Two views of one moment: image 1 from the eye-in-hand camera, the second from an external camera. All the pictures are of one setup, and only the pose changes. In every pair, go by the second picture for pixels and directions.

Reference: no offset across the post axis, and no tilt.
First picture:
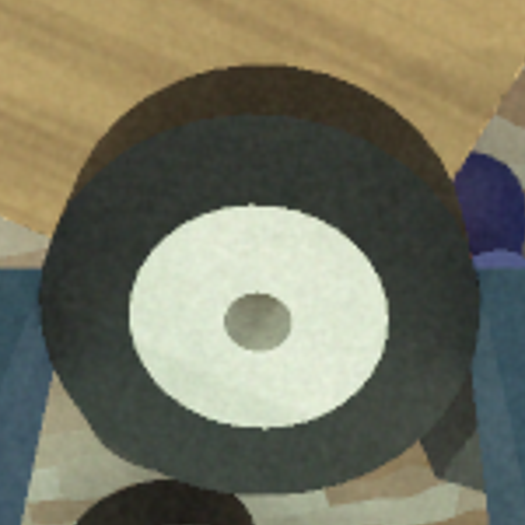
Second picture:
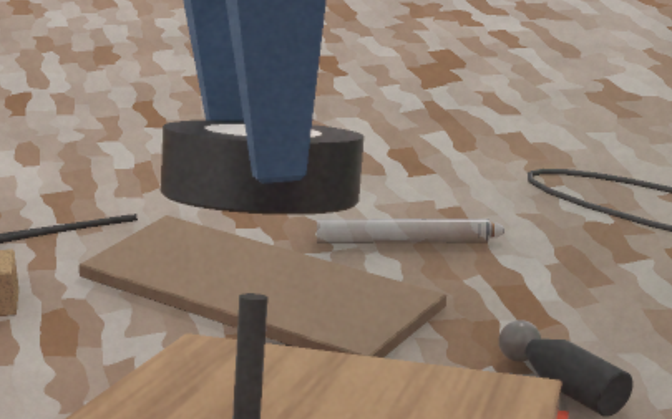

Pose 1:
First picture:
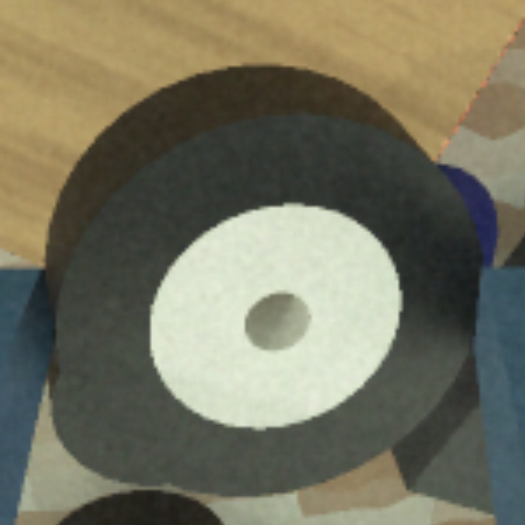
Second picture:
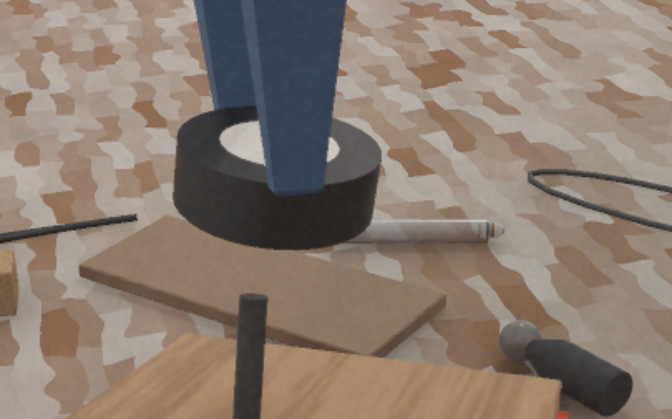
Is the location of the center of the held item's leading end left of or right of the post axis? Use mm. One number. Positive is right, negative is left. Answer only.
3.2
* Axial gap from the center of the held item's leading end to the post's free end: 22.9 mm

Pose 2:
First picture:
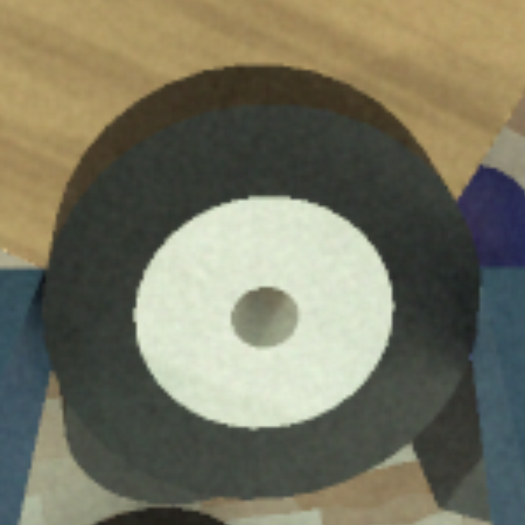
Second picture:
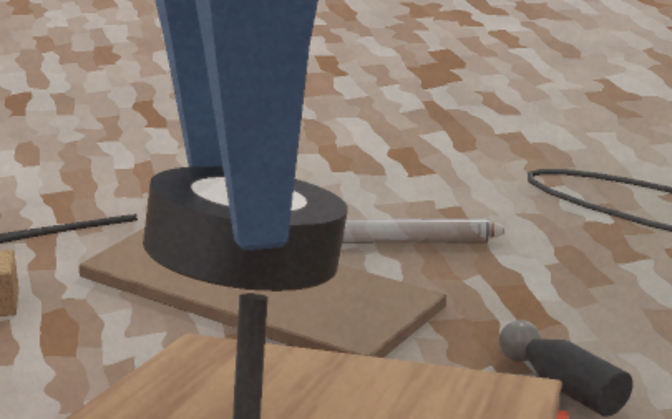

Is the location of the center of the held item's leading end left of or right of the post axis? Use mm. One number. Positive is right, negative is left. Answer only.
-3.9
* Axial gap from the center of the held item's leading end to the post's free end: 9.5 mm

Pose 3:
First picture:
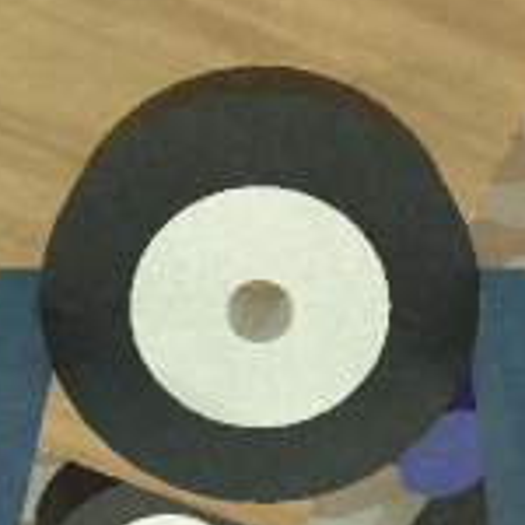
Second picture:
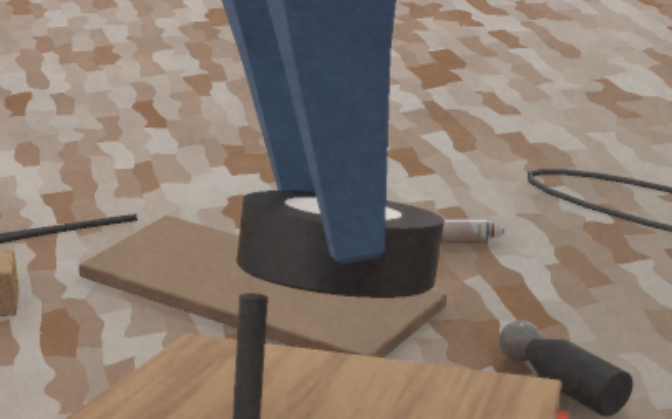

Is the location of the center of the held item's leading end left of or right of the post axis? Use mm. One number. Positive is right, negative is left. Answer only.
19.2
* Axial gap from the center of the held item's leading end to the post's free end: 7.6 mm

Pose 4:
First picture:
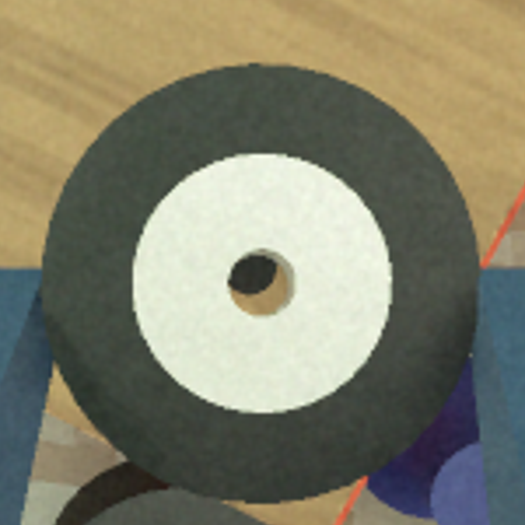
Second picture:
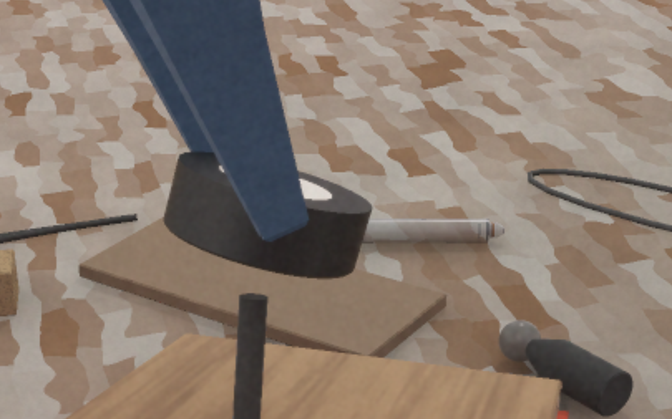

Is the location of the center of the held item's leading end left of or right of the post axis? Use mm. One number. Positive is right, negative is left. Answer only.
0.4
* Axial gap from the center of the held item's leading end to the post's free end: 13.1 mm
